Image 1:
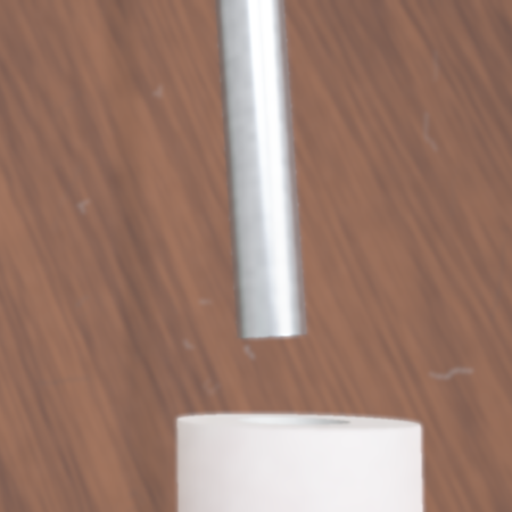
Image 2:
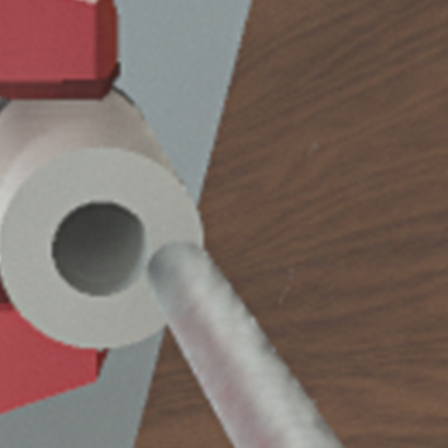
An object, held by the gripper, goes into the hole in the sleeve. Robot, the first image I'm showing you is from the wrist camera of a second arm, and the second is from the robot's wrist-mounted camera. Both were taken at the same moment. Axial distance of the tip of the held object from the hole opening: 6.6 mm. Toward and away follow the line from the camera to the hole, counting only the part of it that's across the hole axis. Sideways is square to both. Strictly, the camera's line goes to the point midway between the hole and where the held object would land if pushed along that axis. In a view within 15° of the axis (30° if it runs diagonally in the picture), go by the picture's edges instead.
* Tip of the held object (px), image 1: (271, 336)
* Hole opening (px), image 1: (292, 420)
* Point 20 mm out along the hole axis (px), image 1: (288, 161)
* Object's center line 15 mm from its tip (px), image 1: (259, 159)
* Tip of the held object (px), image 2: (180, 274)
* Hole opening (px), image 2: (100, 248)
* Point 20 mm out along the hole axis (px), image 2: (126, 313)
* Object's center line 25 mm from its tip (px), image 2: (224, 346)
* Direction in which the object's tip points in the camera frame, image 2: [-0.02, -0.10, 0.99]
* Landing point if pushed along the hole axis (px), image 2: (170, 254)
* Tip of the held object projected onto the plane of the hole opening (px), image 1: (272, 415)

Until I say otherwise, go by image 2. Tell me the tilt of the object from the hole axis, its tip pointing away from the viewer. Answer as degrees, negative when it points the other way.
3

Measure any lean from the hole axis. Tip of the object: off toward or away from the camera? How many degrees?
Away, 3°

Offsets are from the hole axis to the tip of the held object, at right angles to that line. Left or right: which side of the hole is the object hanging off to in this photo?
right

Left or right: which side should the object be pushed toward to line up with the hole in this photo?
left

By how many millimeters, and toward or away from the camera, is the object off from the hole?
2.8 mm away from the camera.

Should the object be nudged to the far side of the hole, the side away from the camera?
No

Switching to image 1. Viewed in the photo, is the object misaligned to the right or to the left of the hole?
Left

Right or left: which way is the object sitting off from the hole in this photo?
left
